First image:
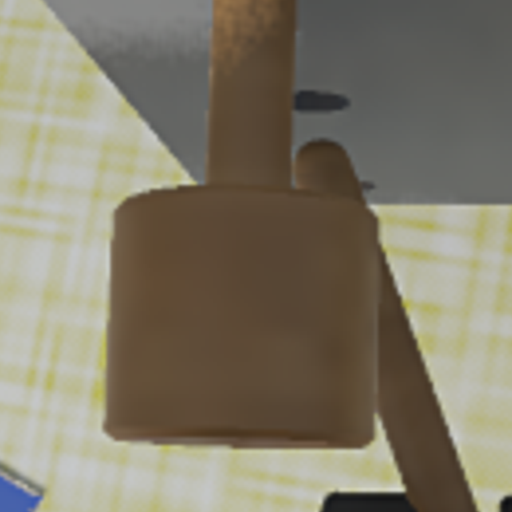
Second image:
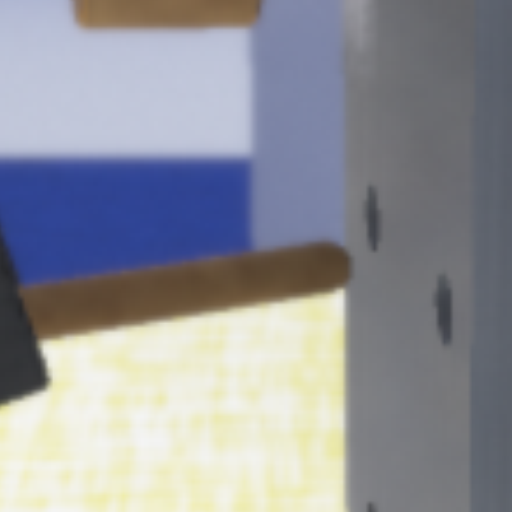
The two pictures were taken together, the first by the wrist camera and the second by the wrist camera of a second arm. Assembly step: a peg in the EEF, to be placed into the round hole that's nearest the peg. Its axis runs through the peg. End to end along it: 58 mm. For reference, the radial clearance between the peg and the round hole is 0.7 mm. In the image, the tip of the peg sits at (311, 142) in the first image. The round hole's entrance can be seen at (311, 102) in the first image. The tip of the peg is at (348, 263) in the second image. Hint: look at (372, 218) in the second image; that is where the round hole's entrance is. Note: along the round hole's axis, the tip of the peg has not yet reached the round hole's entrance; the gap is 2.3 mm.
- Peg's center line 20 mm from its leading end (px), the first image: (391, 361)
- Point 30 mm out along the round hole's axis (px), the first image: (301, 466)
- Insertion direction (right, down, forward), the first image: [0.02, -0.99, 0.12]
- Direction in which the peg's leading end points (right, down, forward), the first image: [-0.34, -0.93, 0.14]
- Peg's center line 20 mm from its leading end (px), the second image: (158, 293)
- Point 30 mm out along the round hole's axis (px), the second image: (49, 231)
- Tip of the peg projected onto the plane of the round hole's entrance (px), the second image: (371, 262)
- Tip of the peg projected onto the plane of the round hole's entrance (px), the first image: (312, 116)
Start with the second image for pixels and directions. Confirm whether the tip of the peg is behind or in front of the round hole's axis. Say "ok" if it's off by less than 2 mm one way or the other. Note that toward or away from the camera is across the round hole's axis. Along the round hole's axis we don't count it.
ok
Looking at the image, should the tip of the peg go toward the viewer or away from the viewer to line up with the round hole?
Toward
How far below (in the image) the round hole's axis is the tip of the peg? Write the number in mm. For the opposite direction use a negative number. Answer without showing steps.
4
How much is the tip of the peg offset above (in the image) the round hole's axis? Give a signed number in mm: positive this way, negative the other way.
-4
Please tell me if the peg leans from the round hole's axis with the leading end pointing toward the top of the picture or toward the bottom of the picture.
Up
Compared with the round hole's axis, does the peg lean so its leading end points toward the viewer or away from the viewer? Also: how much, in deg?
Away, 20.3 degrees
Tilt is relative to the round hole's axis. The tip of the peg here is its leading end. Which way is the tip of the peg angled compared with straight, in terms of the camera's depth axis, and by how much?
Away from the camera, 20.3°
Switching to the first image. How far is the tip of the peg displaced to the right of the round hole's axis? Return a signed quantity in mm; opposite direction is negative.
0
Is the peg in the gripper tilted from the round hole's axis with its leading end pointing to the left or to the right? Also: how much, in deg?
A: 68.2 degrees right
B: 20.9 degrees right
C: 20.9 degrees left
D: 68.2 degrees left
C
